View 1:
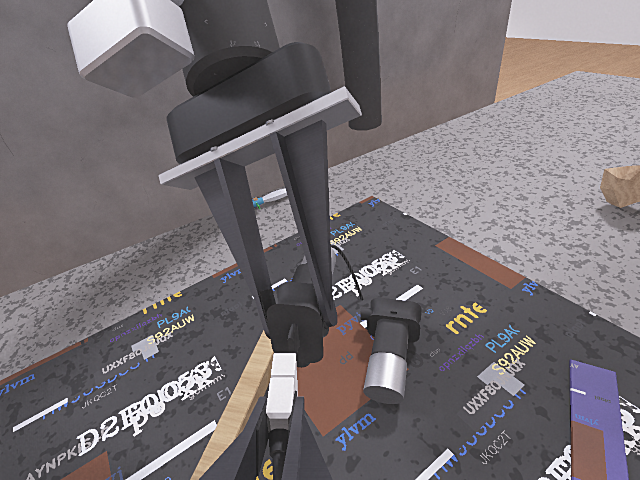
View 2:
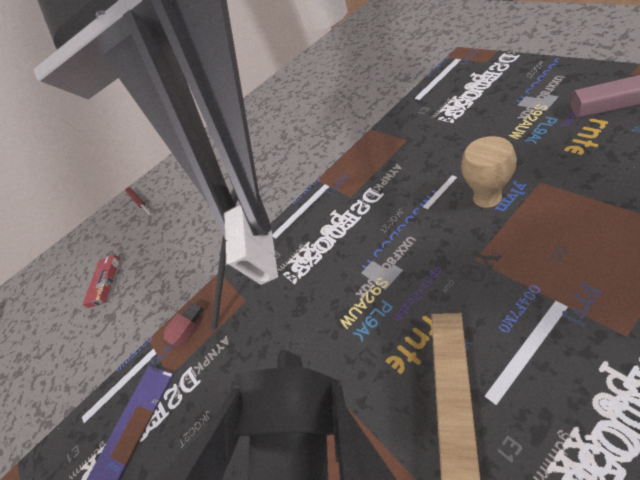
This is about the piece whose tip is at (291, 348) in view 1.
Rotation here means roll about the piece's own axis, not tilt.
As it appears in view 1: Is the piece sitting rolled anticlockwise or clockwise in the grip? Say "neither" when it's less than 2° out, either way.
Clockwise
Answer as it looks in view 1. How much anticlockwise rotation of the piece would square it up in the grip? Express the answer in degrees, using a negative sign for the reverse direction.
23
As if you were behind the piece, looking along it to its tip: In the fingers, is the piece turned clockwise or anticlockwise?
Anticlockwise
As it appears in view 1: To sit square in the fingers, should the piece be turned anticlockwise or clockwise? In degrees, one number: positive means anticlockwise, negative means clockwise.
23
